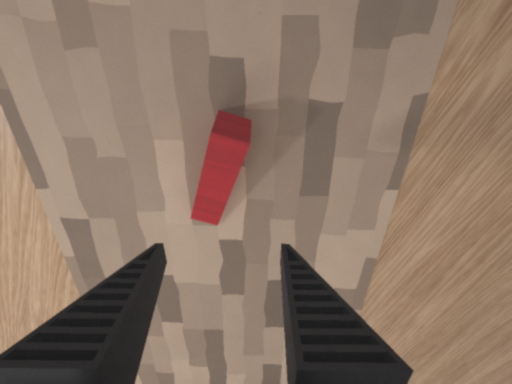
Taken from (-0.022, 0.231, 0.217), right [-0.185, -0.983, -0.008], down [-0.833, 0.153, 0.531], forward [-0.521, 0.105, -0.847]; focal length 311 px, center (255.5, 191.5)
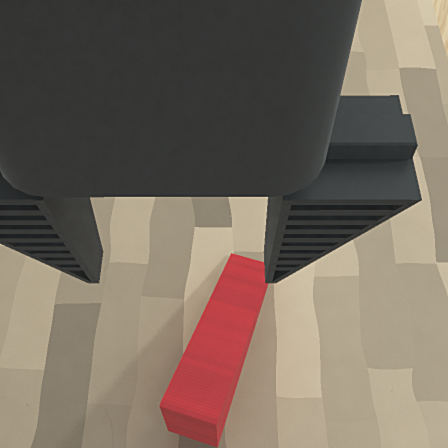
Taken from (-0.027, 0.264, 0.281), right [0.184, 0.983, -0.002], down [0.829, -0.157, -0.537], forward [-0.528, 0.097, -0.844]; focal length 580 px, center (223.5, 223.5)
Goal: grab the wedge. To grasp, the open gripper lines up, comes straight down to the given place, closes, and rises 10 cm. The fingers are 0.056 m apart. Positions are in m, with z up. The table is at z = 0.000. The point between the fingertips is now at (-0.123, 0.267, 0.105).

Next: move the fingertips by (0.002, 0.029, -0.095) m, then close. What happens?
A finger hits the wedge on the way in.

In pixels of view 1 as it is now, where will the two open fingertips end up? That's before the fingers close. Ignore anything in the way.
(159, 167) and (234, 167)

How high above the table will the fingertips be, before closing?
0.010 m

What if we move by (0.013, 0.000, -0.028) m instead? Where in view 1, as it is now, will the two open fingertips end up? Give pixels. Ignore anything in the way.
(170, 198) and (273, 199)

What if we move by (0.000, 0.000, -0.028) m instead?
(178, 217) and (277, 218)
